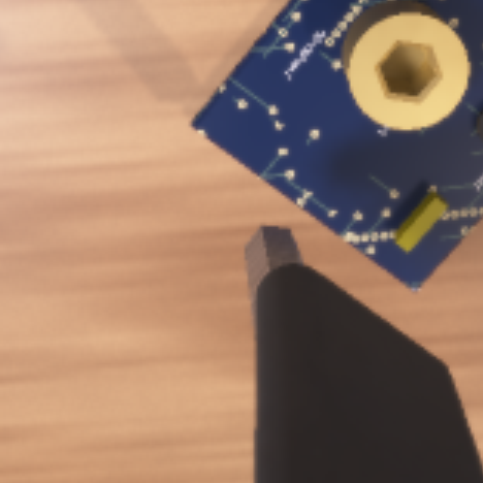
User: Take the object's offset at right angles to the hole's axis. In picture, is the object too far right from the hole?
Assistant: No

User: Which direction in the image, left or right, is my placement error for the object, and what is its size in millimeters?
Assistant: Left, 21.9 mm

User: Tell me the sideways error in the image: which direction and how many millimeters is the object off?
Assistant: Left, 21.9 mm

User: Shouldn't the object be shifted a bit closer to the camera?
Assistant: Yes

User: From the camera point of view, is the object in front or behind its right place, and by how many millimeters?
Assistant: Behind, 14.8 mm
